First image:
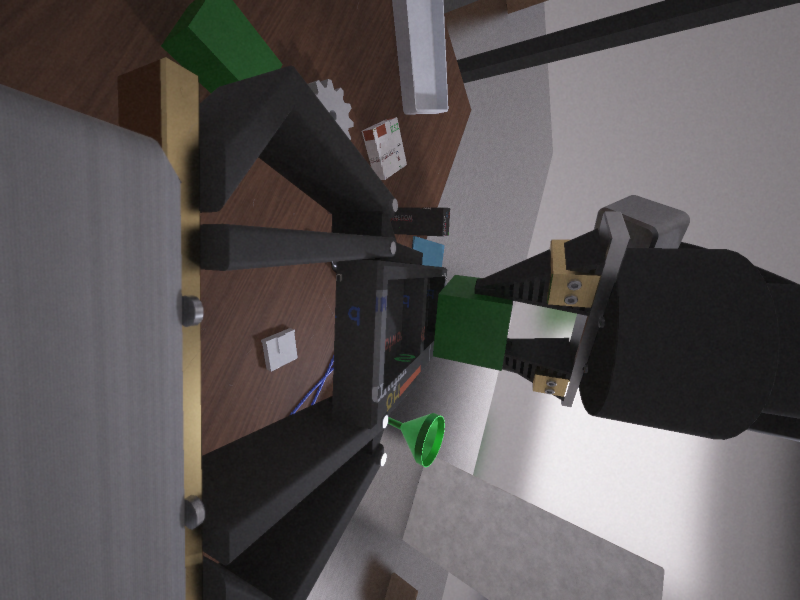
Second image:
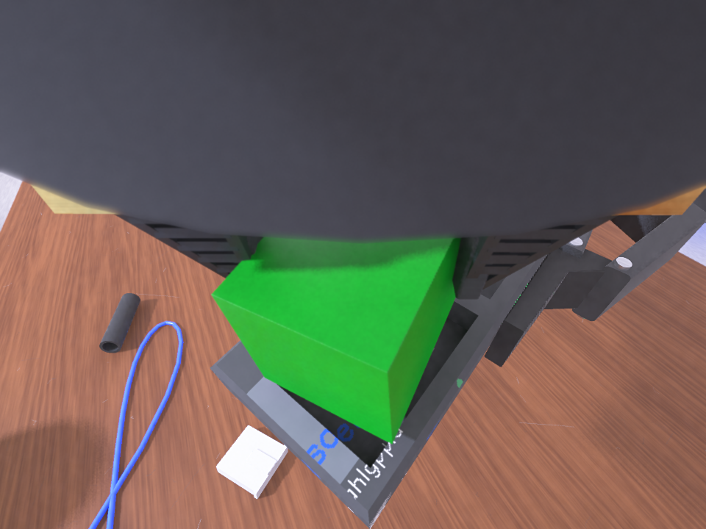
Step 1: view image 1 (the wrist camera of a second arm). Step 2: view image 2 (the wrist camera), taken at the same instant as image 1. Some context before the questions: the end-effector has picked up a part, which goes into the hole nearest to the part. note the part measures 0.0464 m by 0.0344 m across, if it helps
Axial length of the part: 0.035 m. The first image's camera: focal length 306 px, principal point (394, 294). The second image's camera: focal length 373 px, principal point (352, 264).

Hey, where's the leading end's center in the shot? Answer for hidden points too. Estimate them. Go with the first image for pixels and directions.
(444, 311)
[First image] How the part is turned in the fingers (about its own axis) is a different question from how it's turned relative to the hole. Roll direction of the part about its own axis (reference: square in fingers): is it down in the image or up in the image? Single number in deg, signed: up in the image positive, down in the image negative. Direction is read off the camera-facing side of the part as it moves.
27
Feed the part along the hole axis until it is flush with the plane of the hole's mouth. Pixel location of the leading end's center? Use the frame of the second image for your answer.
(369, 338)
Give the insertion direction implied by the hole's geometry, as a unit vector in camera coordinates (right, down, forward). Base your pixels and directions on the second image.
[0.04, 0.62, 0.78]
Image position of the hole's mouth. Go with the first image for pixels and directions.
(435, 309)
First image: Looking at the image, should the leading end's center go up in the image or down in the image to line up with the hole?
up
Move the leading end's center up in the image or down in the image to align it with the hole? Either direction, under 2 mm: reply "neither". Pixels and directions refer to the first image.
neither
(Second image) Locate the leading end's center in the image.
(368, 329)
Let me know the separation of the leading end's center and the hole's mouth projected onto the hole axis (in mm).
5.4
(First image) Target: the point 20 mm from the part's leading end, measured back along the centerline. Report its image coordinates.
(480, 317)
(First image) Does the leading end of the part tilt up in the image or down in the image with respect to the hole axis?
up
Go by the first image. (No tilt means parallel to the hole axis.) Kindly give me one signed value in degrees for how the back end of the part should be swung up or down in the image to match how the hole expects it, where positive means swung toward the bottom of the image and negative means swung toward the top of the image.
-4°
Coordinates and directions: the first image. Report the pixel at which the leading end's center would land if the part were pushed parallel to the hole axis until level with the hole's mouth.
(435, 311)
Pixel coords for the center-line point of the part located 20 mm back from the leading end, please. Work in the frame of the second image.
(362, 281)
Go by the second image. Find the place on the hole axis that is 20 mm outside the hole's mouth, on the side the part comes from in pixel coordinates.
(371, 300)
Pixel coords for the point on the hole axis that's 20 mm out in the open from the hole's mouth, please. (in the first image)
(470, 312)
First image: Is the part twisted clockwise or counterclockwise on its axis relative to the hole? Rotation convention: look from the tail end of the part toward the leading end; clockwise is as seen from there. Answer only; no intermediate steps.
counterclockwise
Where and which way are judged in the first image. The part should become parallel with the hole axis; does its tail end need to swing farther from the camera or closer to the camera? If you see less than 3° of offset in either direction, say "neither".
neither
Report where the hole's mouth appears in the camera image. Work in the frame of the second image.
(372, 340)
